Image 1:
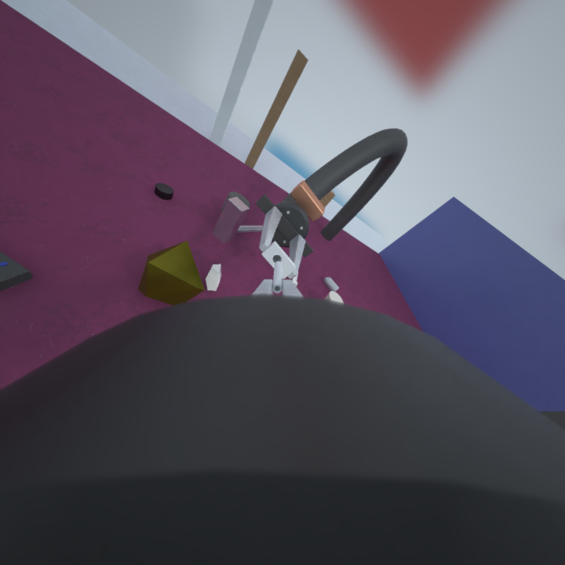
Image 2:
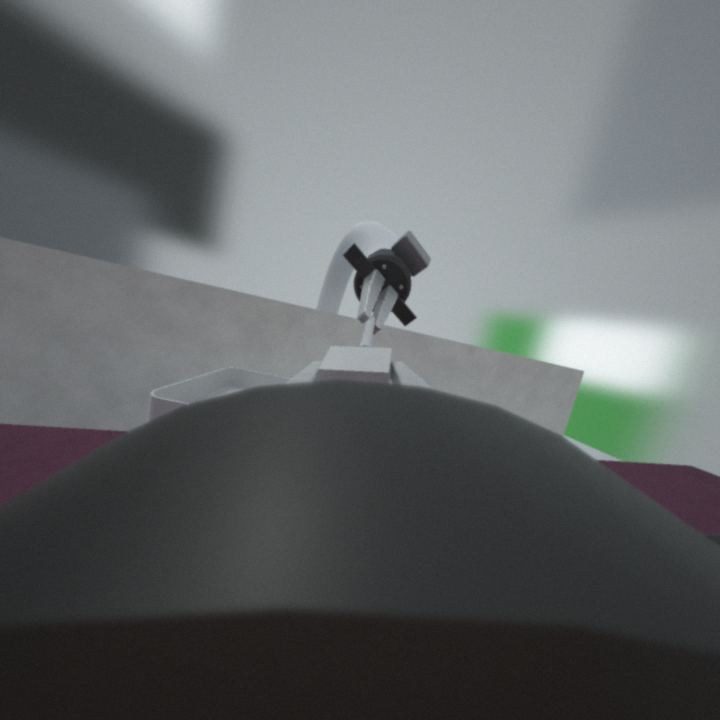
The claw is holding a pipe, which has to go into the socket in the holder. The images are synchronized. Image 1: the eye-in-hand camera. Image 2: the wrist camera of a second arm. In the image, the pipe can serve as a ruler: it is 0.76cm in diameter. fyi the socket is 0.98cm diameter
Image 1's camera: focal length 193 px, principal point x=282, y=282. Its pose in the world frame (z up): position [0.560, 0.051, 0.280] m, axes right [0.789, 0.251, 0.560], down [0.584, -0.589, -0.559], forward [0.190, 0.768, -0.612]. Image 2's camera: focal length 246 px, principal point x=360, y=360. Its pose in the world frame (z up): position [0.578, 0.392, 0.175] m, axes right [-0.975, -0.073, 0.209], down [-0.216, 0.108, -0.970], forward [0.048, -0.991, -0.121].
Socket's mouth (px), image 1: x=276, y=259
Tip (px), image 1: x=278, y=264
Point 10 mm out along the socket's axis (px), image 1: x=276, y=260
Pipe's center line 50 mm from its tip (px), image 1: x=277, y=281
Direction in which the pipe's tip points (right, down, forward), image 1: [-0.01, -0.36, 0.93]
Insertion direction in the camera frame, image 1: [-0.01, -0.29, 0.96]
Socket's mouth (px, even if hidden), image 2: x=367, y=360
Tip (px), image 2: x=364, y=349
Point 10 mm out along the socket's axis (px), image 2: x=368, y=353
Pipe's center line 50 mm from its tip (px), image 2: x=369, y=325
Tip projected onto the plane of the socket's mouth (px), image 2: x=361, y=361
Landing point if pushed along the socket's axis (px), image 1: x=278, y=262
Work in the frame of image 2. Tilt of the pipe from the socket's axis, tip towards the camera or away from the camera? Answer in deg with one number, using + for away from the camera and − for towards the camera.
-3
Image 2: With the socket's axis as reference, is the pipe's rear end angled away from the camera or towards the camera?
Away
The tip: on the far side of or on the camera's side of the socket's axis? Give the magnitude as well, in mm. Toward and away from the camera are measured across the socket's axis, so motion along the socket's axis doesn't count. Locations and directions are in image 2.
Far side, 1.6 mm
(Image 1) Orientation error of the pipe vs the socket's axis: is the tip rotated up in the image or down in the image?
Up
